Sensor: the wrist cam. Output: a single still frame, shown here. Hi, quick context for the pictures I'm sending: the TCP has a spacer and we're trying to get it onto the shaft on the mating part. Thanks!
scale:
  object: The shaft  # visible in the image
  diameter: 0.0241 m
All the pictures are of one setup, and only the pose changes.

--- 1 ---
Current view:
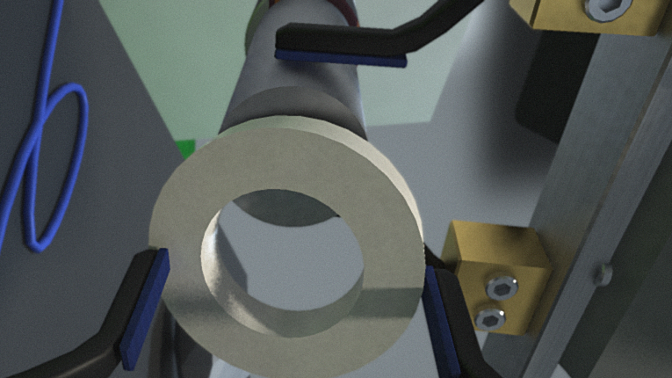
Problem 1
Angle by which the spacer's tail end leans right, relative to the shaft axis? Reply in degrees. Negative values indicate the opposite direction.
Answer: -9
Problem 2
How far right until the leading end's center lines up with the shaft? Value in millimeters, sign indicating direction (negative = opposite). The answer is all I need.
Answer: -1.0
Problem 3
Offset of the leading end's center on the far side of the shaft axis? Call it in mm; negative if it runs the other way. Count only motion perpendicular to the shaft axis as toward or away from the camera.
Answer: 12.1
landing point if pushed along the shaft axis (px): (291, 228)
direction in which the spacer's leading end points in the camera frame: [0.21, -0.43, 0.88]

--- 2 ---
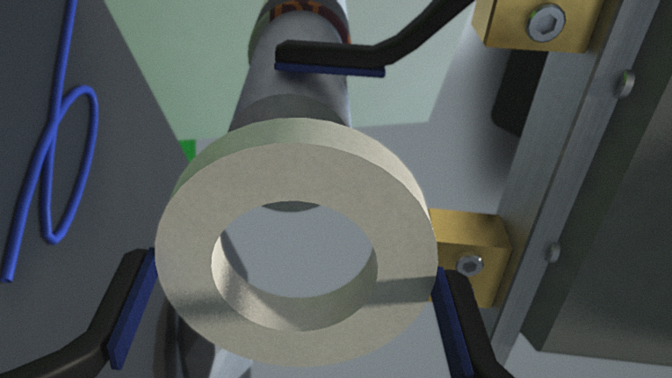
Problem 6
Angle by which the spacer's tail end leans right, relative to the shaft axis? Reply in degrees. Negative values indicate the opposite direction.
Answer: 0
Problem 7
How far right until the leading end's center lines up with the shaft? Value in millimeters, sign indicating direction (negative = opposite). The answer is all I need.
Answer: -2.5
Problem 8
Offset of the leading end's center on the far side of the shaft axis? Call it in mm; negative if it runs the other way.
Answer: 4.2
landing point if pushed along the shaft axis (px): (300, 178)
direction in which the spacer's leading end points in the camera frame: [0.07, -0.60, 0.80]

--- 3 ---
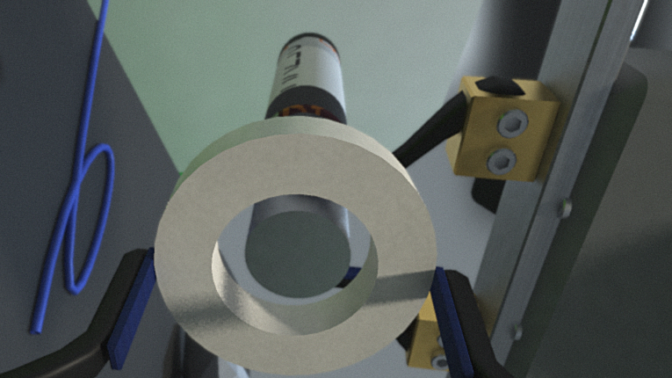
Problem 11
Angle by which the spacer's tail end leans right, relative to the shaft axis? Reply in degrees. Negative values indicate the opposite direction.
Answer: 3
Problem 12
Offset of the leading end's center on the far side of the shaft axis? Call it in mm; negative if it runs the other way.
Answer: -22.1
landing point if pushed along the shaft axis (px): (299, 167)
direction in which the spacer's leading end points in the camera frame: [0.01, -0.51, 0.86]

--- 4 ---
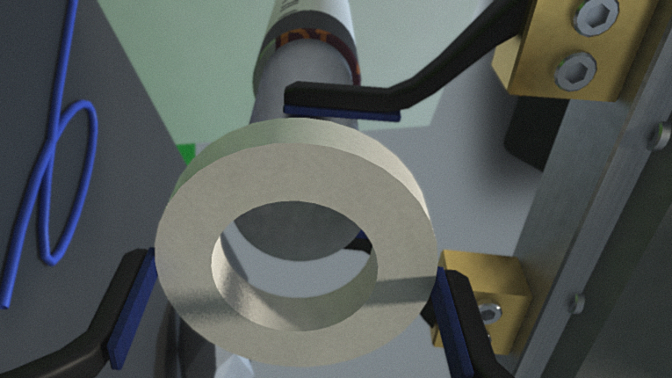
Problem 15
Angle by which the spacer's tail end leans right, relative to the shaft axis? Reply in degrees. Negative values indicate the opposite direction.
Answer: 0
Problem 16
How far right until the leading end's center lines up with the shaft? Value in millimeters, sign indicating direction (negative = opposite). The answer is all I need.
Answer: 0.0
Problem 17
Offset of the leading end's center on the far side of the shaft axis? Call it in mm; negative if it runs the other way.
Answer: 0.0
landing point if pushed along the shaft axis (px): (298, 206)
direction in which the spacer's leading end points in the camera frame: [0.07, -0.60, 0.80]
